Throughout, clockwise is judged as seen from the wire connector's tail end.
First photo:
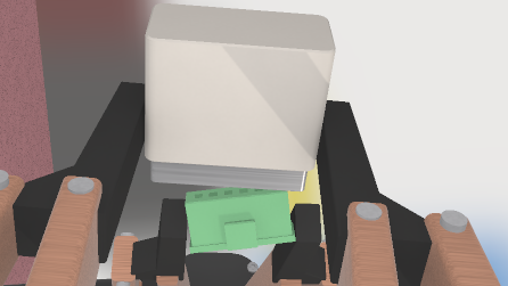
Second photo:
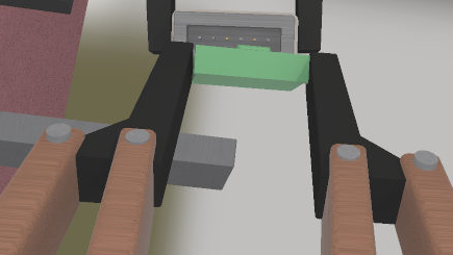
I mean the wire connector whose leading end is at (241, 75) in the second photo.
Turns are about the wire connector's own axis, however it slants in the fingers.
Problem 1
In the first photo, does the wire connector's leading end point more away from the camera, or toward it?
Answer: toward
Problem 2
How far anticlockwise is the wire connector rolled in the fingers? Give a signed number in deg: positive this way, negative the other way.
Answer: 2
